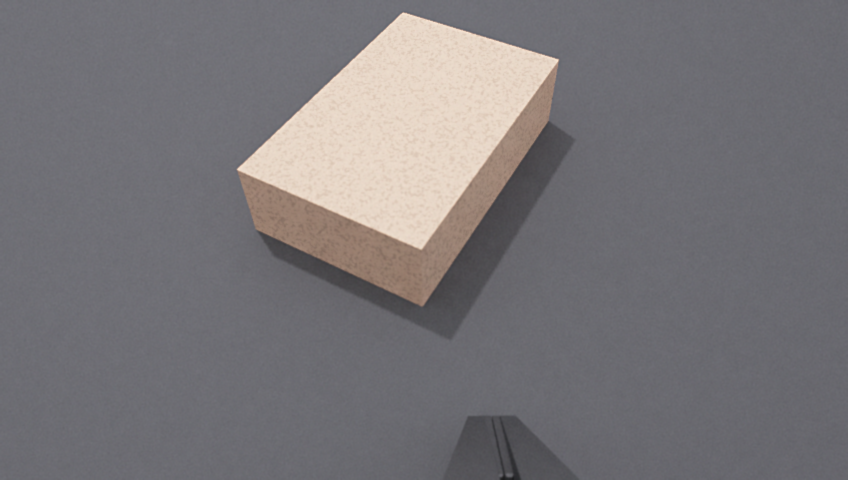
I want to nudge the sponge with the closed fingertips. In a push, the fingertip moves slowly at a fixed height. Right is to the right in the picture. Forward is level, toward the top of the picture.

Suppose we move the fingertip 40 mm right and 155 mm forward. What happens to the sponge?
It slides along with almost no turn.

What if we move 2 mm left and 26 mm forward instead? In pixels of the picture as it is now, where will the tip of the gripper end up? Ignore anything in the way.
[476, 336]

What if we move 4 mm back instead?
[493, 441]

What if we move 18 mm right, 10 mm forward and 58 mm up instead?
[602, 246]

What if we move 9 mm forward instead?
[489, 394]
